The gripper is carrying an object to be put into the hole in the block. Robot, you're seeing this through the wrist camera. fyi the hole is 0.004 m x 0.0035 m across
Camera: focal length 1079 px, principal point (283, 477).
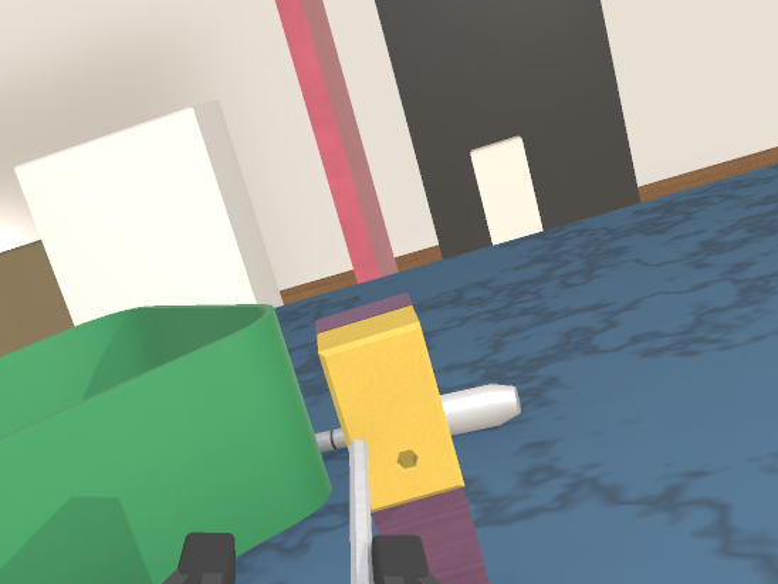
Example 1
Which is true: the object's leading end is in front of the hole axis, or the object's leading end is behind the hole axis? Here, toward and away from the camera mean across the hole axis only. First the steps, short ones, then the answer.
Tip at (358, 446), hole at (407, 460)
Gap along the axis ≈ 1.4 mm
Pushed straight in, it lands at (358, 443)
Its miss has a component of 25.9 px toward the viewer
Scale that way ≈ 4.97 px/mm
Offset = 25.9 / 4.97 = 5.2 mm
Answer: In front
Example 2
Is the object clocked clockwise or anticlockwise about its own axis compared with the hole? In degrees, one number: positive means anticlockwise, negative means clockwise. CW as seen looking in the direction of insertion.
-18
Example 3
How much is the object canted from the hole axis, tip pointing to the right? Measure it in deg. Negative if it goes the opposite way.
3
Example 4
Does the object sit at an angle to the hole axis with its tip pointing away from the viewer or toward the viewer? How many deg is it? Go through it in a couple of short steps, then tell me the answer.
Tip at (358, 446)
30 mm back along its center line: (360, 523)
If it were straight, that would be at (366, 504)
The difference has a component of 17.3 px away from the viewer
At about 5.69 px/mm, that's 17.3 / 5.69 = 3.0 mm
Its tail end leans asin(3.0 / 30) = 6° that way, so its tip points toward the viewer
Answer: 6° toward
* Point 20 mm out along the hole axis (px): (417, 498)
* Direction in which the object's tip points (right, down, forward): [0.05, -0.44, 0.89]
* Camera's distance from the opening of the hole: 20.7 cm
